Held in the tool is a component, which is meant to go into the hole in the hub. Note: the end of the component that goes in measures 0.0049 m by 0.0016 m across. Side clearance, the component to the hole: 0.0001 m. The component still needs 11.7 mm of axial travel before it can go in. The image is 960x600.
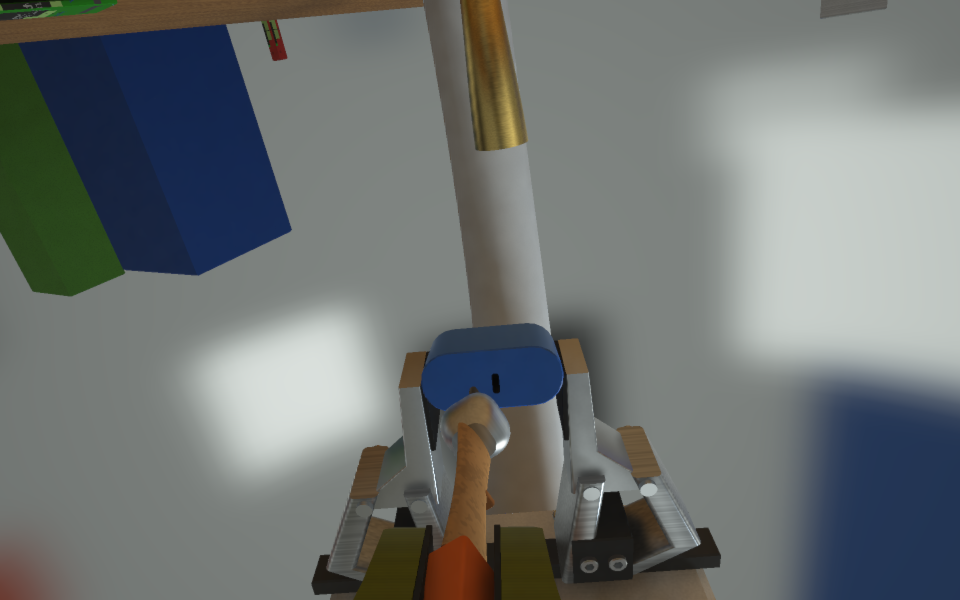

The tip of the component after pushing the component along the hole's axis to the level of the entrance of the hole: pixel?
(478, 376)

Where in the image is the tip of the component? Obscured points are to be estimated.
(477, 395)

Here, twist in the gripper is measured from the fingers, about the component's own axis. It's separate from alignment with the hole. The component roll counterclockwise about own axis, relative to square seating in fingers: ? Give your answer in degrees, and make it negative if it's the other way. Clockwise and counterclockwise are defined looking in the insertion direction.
32

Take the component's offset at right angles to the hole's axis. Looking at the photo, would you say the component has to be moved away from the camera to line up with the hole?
Yes

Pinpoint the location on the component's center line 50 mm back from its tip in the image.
(467, 543)

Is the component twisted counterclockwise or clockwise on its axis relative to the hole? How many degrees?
Counterclockwise, 28°

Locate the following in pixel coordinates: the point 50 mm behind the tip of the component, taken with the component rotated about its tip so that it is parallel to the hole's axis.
(467, 543)

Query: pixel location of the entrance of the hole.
(495, 383)
